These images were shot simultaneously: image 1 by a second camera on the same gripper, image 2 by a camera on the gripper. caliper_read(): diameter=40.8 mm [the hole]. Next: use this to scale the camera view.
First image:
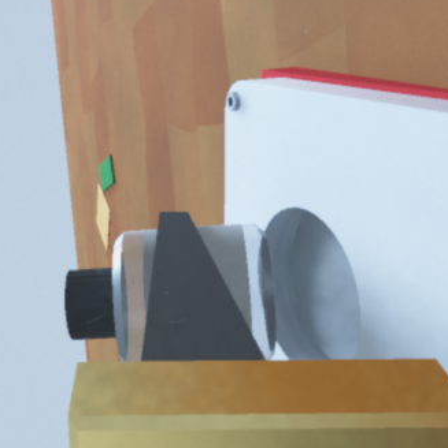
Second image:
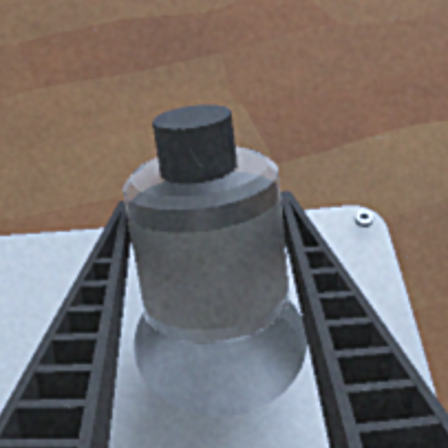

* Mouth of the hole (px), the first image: (303,293)
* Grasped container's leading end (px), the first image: (267,293)
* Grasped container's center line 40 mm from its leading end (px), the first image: (98,303)
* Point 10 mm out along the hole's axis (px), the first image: (266,300)
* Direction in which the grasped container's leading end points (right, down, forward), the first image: [1.00, -0.07, -0.07]
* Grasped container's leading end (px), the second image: (218,310)
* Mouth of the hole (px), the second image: (220,340)
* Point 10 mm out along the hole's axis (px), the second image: (219,316)
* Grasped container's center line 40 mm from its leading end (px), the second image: (195,146)
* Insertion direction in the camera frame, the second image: [0.06, 0.74, 0.67]
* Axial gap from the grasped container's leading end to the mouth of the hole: 8 mm
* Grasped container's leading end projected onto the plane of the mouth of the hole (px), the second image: (218,328)
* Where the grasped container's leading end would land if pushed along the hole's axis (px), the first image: (294,288)
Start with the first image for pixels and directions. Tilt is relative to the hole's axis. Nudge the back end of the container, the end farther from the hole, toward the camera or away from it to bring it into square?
Toward the camera
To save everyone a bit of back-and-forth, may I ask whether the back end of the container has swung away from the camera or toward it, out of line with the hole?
Away
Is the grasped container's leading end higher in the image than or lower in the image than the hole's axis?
Higher
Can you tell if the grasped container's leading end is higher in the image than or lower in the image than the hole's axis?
Higher
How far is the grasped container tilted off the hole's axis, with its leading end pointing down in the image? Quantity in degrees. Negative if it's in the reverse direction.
+8.3
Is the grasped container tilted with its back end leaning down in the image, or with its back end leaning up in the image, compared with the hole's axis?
Up
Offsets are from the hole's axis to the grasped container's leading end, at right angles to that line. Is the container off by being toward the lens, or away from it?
Away from the lens, 3 mm.
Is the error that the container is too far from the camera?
Yes
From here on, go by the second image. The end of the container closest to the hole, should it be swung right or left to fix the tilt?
It should be swung left.
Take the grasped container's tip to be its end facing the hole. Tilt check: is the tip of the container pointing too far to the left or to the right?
right
